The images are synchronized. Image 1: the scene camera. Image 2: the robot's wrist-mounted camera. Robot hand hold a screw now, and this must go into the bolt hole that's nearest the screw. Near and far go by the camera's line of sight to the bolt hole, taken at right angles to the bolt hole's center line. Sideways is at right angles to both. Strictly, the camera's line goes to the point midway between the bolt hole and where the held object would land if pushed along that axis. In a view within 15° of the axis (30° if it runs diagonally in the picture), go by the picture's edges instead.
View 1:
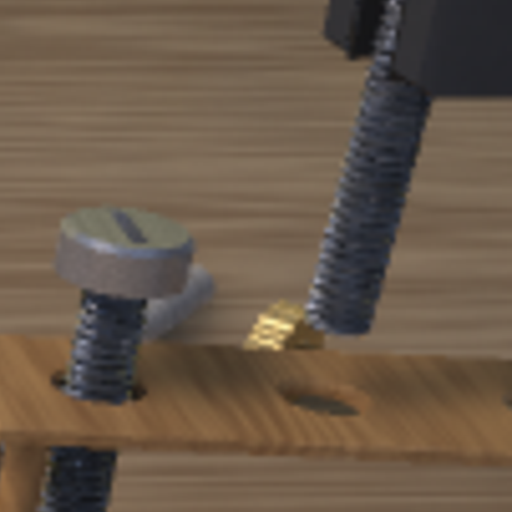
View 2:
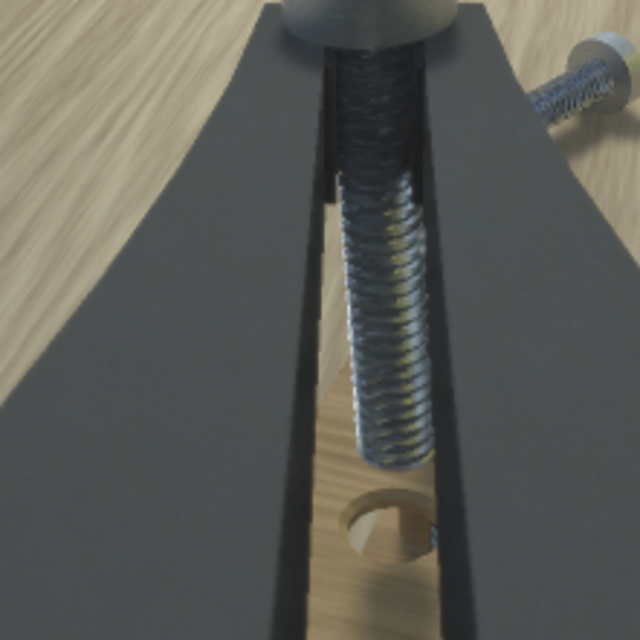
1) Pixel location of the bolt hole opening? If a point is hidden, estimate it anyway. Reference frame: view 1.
(324, 396)
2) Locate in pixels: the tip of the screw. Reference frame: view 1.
(336, 324)
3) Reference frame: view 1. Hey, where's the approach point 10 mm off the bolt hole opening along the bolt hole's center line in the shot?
(342, 317)
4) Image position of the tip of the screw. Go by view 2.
(397, 449)
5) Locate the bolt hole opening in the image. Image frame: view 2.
(393, 524)
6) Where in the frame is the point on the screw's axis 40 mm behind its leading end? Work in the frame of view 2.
(374, 81)
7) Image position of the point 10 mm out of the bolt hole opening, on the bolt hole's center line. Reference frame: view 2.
(394, 442)
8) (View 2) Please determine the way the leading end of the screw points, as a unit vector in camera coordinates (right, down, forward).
[0.06, 0.91, 0.40]
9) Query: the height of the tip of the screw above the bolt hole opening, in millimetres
9.0 mm
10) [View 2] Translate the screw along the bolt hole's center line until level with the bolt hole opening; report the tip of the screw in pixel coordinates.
(397, 522)
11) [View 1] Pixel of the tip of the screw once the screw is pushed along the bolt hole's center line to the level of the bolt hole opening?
(320, 395)
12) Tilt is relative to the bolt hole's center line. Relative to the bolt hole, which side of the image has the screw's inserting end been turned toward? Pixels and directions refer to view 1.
Left
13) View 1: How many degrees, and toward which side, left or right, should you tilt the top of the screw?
2 degrees, left
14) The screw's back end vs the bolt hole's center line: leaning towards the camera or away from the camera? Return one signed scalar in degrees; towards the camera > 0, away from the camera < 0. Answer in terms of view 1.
3
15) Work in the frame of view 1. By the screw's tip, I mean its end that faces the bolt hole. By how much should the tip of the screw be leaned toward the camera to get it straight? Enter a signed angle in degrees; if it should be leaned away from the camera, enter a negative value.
3°
